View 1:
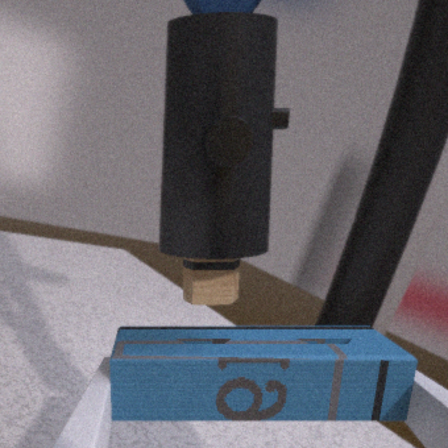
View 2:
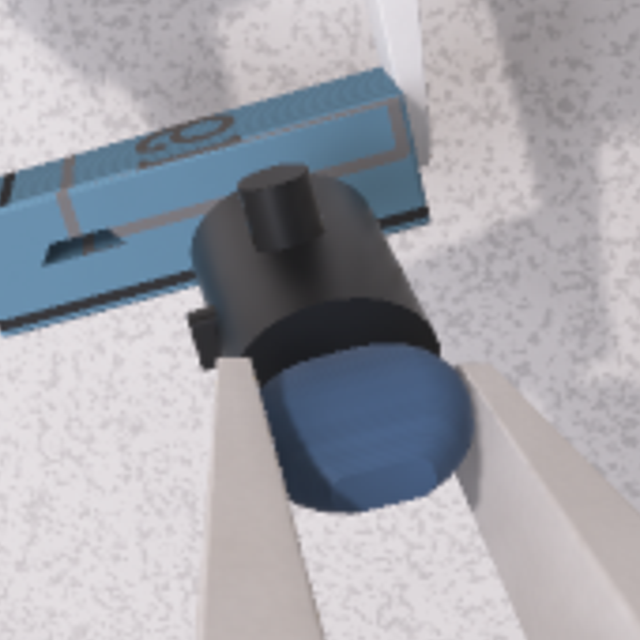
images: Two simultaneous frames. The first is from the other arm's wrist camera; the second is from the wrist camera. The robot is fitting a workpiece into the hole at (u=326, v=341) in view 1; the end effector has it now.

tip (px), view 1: (211, 302)
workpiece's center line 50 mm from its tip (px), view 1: (220, 54)
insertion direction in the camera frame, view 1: [0.00, 0.96, 0.28]
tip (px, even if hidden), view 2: (270, 212)
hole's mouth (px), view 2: (81, 245)
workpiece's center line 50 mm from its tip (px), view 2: (327, 349)
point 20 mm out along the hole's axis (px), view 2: (78, 302)
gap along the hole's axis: 10.1 mm
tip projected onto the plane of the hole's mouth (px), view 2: (261, 187)
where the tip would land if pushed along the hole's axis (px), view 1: (209, 343)
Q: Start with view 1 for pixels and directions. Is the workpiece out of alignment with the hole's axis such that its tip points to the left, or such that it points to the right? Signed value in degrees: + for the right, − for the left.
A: -1
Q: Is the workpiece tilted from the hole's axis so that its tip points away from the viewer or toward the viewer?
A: away
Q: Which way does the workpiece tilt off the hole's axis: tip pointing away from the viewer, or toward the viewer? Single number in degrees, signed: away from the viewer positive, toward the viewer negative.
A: 5
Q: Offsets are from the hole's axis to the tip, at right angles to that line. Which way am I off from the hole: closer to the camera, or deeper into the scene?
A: Closer to the camera.
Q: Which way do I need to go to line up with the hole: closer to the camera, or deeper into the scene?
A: Deeper into the scene.
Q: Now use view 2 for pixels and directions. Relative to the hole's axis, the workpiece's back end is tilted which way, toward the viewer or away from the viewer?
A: toward
